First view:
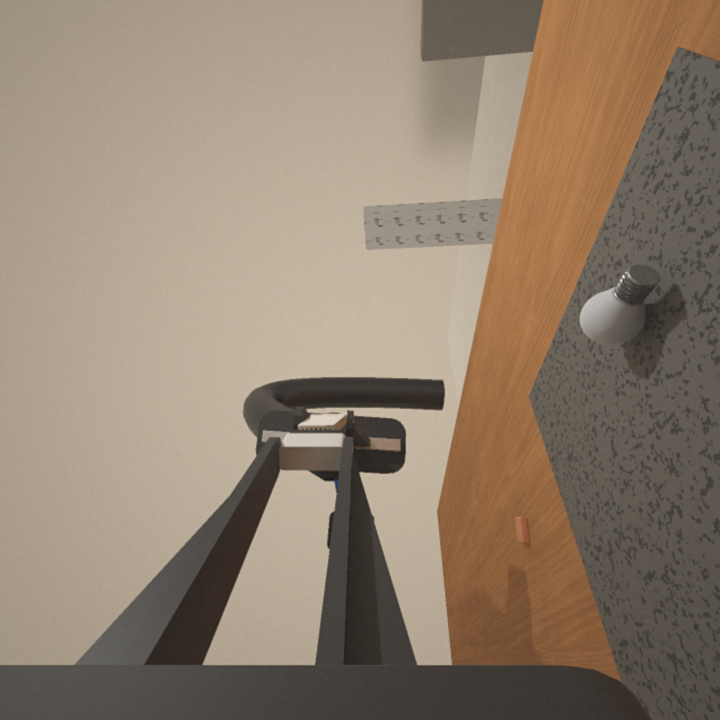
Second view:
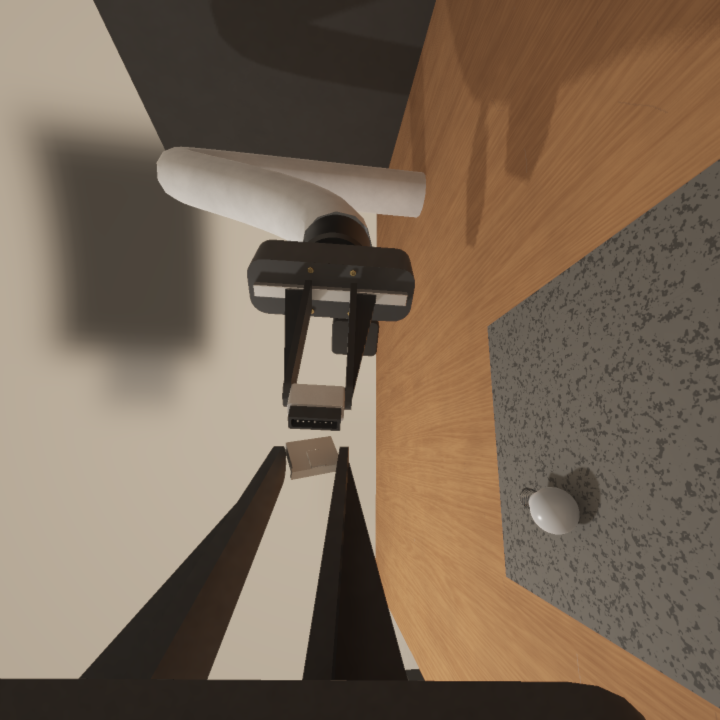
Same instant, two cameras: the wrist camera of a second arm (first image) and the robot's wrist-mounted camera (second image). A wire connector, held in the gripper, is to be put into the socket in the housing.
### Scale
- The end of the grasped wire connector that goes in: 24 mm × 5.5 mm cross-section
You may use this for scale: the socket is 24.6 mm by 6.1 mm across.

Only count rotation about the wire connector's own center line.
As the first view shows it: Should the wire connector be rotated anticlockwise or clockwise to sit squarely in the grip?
clockwise

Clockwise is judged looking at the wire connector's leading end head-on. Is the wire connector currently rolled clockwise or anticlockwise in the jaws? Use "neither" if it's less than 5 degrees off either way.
anticlockwise
